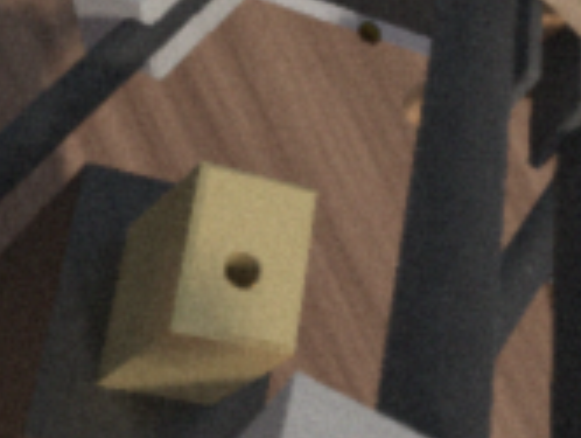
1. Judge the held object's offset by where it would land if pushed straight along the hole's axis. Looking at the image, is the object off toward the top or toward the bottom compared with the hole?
It's off toward the top of the image.
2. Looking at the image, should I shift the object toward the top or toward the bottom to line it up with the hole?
Shift it toward the bottom of the image.
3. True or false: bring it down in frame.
True
